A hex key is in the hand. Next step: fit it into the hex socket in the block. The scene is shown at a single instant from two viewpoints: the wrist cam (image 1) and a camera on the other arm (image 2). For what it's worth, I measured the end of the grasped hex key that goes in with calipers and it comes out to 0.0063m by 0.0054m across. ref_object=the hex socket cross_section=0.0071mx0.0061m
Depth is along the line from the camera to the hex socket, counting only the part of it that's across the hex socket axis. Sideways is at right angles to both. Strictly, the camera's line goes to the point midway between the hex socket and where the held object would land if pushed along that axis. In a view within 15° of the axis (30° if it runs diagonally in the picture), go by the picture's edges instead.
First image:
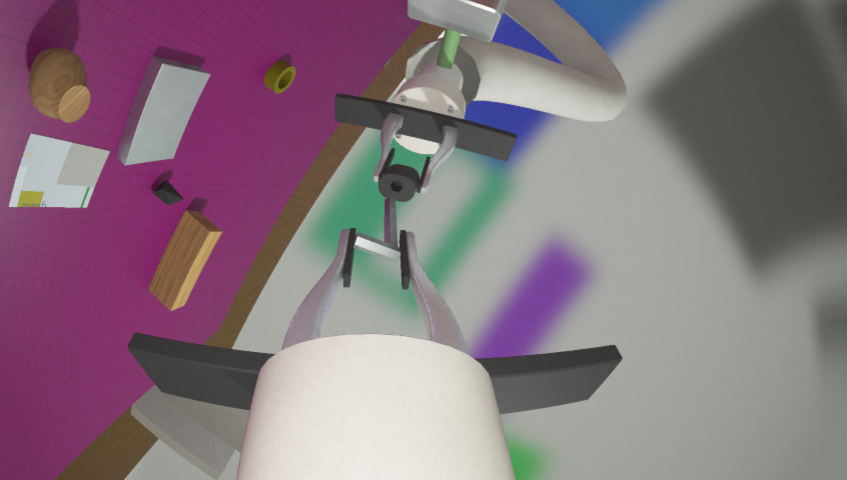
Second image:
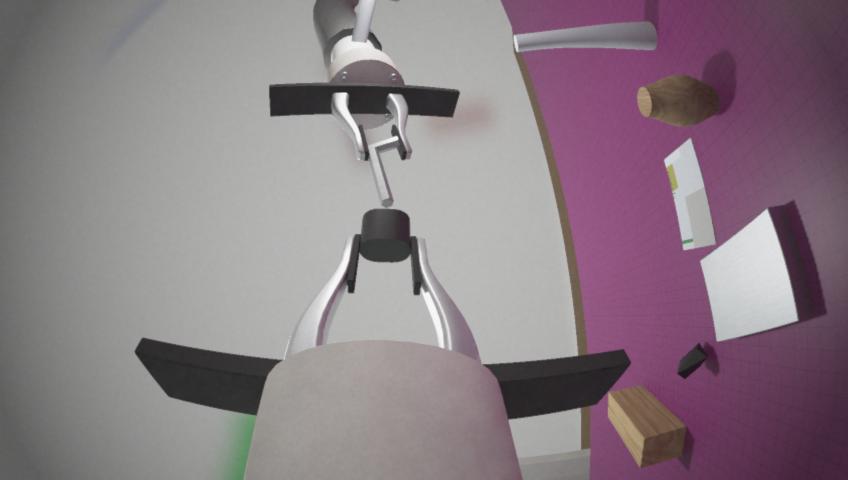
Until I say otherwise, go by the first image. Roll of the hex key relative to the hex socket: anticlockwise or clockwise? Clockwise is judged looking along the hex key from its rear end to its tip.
clockwise
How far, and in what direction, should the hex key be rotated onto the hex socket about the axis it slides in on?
16 degrees counterclockwise
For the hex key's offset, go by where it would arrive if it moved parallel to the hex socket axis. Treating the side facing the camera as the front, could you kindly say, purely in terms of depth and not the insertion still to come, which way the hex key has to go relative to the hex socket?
Toward the front
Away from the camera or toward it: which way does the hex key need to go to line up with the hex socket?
toward
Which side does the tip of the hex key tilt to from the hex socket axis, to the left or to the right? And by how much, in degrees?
left, 13°
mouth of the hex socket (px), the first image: (396, 186)
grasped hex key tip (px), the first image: (390, 201)
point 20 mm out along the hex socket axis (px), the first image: (388, 201)
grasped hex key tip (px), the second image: (387, 203)
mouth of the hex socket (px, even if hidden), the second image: (386, 219)
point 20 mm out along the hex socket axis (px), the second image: (388, 187)
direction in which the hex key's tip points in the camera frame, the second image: [0.26, 0.76, -0.59]
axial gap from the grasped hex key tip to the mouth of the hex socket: 12.6 mm
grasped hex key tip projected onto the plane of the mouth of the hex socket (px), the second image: (386, 224)
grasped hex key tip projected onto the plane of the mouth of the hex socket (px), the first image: (395, 191)
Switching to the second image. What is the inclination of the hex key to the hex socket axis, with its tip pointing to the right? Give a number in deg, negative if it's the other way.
13
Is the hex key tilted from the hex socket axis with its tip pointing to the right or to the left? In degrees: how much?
right, 13°
